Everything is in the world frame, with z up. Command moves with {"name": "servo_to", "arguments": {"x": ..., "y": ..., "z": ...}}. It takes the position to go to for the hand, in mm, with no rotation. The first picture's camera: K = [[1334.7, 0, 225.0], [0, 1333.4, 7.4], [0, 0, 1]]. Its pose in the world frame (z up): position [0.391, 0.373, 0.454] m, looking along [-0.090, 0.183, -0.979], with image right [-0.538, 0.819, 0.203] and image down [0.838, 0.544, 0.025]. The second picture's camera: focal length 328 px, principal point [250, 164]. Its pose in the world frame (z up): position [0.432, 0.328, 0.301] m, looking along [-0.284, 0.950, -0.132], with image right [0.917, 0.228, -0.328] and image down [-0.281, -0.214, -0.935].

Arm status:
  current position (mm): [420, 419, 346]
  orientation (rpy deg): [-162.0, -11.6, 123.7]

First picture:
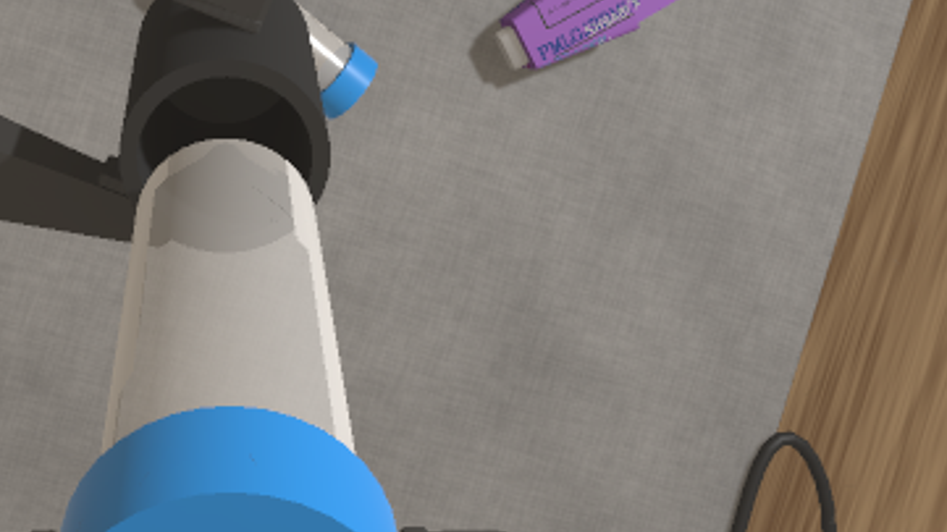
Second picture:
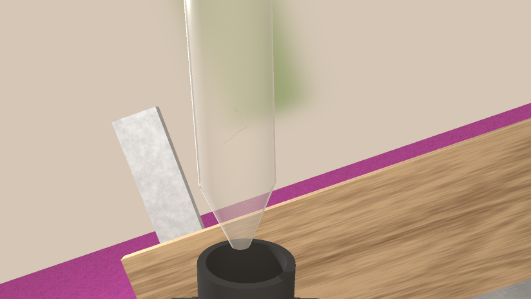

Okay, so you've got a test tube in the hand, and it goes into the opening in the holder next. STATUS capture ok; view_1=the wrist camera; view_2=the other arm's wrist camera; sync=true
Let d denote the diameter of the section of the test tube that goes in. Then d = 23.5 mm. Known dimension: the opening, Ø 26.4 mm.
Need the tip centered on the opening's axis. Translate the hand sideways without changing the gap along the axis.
{"name": "servo_to", "arguments": {"x": 422, "y": 420, "z": 345}}
